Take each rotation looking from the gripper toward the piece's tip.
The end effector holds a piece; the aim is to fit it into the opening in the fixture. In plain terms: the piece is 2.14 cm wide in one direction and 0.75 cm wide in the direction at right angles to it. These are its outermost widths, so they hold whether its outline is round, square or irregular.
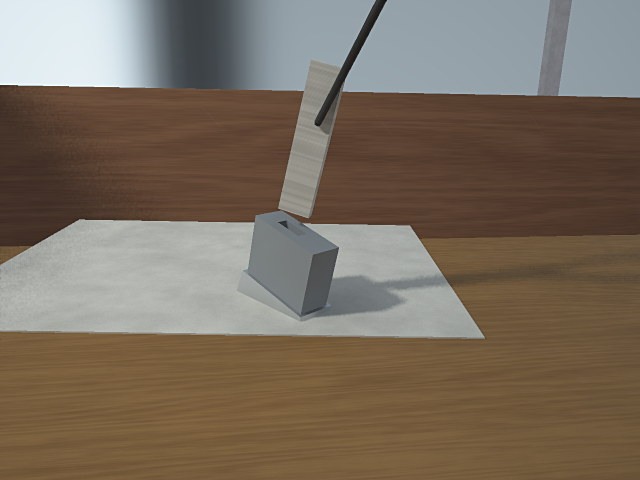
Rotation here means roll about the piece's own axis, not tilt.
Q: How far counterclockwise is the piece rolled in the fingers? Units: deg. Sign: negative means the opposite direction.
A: -8
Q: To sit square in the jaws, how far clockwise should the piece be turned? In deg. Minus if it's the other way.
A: -8
